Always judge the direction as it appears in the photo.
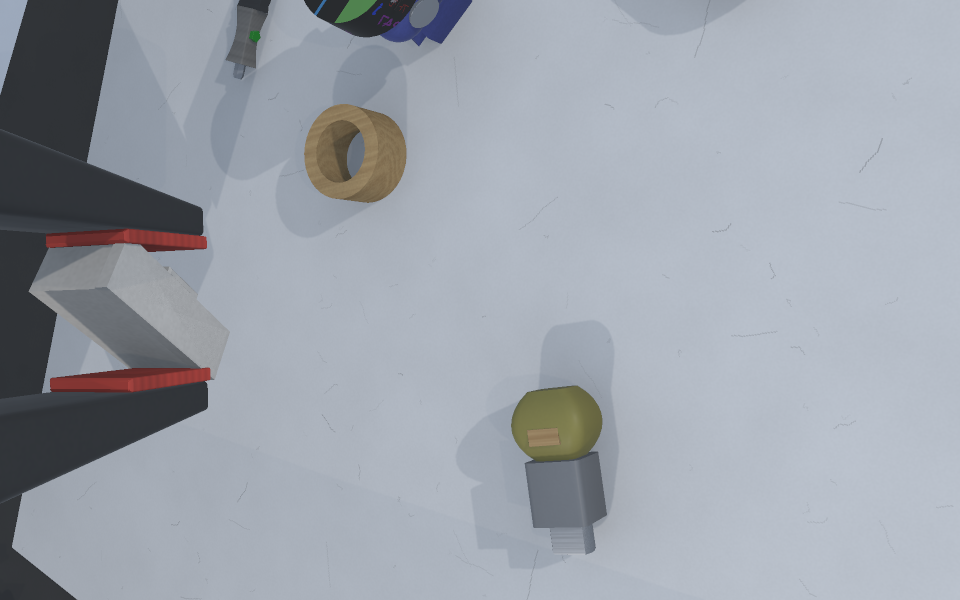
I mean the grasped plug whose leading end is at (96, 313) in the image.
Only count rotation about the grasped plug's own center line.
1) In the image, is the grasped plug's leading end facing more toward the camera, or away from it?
away
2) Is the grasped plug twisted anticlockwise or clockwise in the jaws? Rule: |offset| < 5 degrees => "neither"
clockwise
